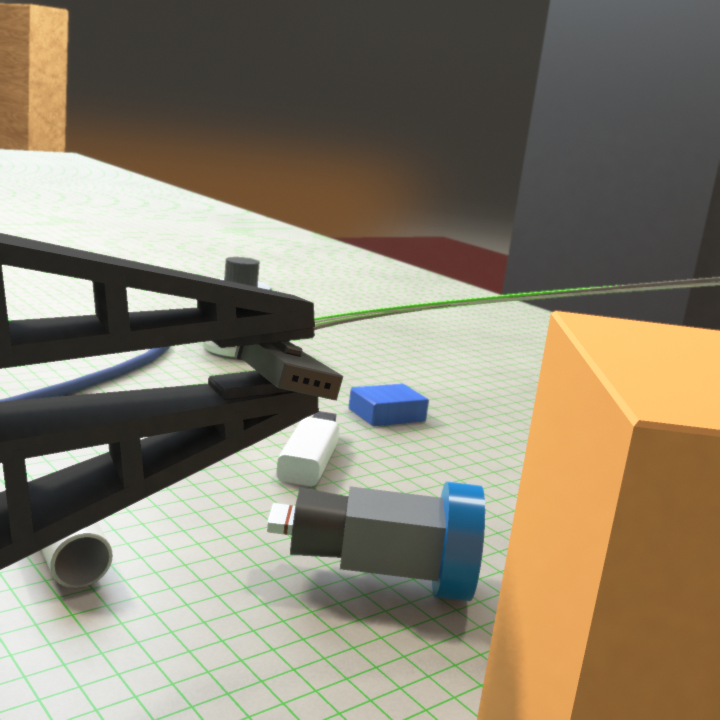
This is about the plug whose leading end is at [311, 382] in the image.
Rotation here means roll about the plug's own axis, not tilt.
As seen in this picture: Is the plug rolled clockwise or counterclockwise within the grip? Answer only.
Clockwise
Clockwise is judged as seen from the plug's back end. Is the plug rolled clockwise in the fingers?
No
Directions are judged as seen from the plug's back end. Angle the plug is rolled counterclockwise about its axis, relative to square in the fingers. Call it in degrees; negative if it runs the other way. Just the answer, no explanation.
19
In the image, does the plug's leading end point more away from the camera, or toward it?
Toward
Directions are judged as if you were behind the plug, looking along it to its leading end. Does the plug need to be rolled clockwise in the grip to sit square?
Yes
